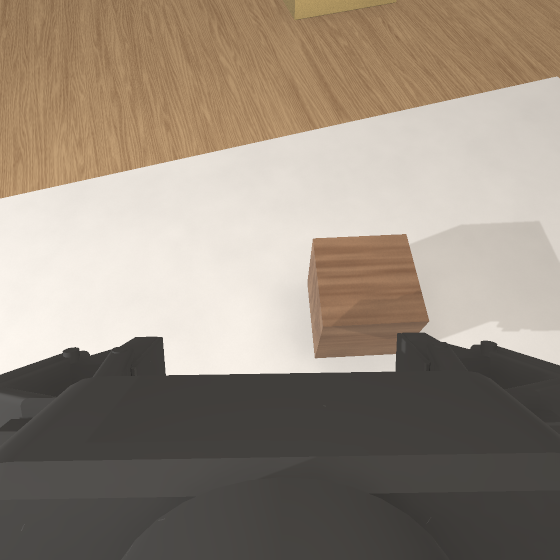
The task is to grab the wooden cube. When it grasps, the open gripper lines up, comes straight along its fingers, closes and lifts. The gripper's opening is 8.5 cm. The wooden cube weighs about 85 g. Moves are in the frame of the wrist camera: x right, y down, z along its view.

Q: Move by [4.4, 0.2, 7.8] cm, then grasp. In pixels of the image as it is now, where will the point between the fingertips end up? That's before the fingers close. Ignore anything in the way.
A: [356, 335]

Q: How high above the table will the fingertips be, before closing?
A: 1.7 cm

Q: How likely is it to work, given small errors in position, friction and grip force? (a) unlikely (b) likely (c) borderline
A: b

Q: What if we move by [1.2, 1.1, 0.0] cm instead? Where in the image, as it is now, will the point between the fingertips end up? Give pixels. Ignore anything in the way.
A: [312, 391]

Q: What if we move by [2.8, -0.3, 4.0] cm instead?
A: [338, 337]

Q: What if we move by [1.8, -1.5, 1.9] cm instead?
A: [324, 316]

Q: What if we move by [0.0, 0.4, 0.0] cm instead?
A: [280, 372]
